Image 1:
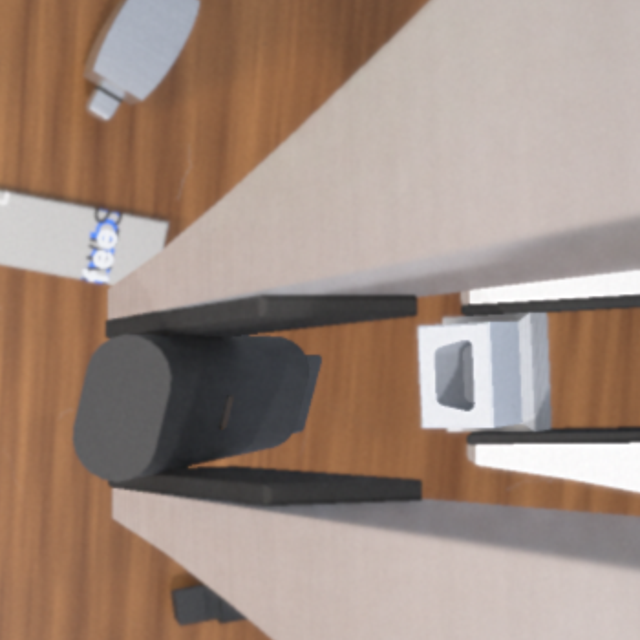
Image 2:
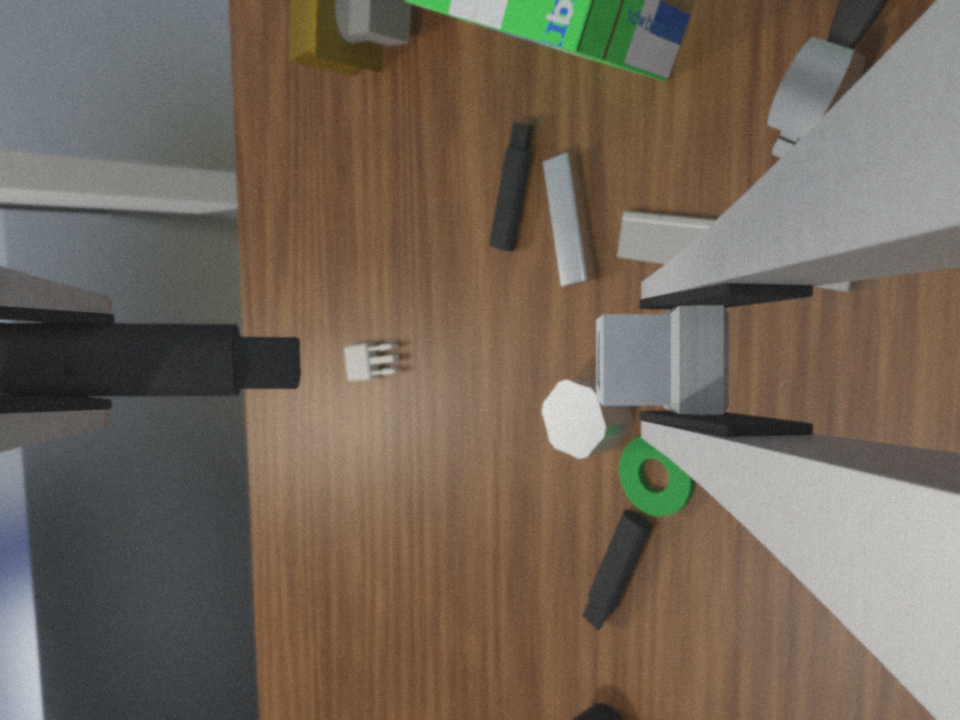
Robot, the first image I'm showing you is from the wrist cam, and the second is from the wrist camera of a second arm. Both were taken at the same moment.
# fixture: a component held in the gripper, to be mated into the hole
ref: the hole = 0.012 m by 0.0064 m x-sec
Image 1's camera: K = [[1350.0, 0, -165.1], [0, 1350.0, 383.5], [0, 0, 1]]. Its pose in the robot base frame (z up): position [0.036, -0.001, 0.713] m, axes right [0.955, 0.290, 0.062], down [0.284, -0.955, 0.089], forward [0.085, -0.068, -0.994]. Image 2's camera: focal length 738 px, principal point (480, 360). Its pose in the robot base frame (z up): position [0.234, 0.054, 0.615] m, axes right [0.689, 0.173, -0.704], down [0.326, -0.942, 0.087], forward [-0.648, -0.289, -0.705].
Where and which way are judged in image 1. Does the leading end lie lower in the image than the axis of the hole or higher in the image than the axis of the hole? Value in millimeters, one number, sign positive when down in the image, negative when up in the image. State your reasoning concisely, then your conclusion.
Leading end at (295, 389), hole at (454, 375)
Gap along the axis ≈ 60.7 mm
Pushed straight in, it lands at (471, 376)
Its miss has a component of 1.4 px down in the image
Scale that way ≈ 5.96 px/mm
Offset = 1.4 / 5.96 = 0.2 mm
=> +0.2
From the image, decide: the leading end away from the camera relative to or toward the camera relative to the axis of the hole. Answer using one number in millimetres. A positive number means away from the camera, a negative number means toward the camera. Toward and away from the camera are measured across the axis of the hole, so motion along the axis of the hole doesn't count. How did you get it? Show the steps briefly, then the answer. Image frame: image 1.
Image 1: leading end at (295, 389), hole at (454, 375)
Image 2: leading end at (299, 360), hole at (598, 359)
Let g be the gap along the axis, d the offset away from image 1's camera, and s the offset downward in image 1
s ≈ 0.2 mm
In image 1 it looks 19.7 mm out along the axis: 0.37 g + 0.93 d = 19.7
In image 2 it looks 60.2 mm out along the axis: 1.0 g + 0.08 d = 60.2
Solving: g = 60.4 mm, d = -2.9 mm
=> -2.9
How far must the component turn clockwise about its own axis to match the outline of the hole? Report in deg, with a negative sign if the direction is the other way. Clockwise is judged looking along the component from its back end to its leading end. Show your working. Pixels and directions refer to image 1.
Across its leading end, its midline runs from (286, 425) to (304, 353)
Matched to the hole, that would run from (296, 426) to (293, 352)
So it's rolled about 16° clockwise
=> -16
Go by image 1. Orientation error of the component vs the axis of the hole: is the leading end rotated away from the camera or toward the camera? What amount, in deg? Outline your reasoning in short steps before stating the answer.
If it were straight, the component would be seen about 27° from end-on
It's seen about 16° from end-on
Its back end leans 27 - 16 = 11° toward the camera, so its leading end points away from the camera
=> Away, 11°
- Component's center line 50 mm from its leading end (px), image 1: (160, 404)
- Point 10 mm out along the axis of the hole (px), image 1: (429, 377)
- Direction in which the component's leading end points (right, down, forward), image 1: [0.56, -0.03, 0.83]
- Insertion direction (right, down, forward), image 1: [0.72, -0.04, 0.69]
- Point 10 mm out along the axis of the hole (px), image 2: (548, 359)
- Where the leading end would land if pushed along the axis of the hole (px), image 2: (599, 360)
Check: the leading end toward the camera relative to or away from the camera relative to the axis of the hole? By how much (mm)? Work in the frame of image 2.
Toward, 2.9 mm
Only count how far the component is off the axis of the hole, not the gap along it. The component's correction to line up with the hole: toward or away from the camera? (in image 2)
Away
